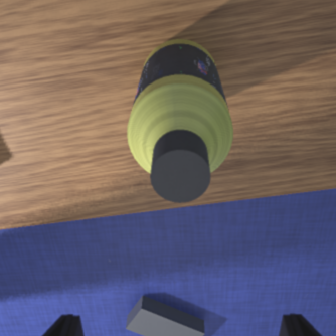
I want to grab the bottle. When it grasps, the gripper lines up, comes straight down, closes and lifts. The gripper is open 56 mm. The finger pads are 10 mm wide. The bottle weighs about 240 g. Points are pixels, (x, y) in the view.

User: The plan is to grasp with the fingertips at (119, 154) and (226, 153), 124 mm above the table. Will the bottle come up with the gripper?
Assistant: Yes.
